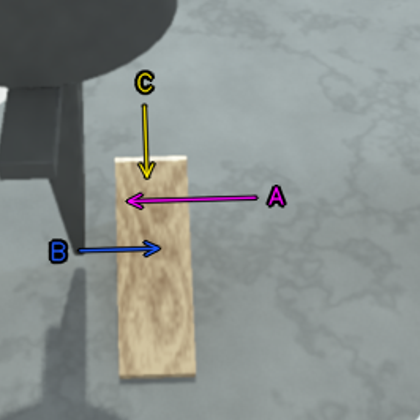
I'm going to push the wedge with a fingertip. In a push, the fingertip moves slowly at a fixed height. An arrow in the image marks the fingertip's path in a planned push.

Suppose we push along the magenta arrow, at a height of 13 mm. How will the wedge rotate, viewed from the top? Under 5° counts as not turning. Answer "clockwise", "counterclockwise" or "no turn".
counterclockwise
